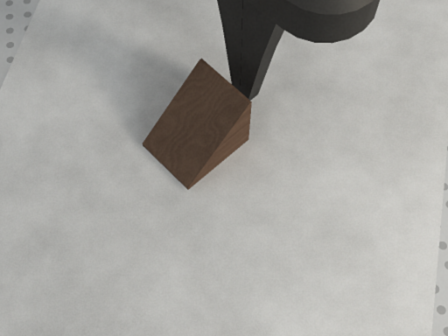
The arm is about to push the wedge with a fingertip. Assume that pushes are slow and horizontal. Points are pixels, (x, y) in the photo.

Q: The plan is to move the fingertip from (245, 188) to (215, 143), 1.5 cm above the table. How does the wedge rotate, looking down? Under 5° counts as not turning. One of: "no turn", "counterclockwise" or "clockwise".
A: no turn
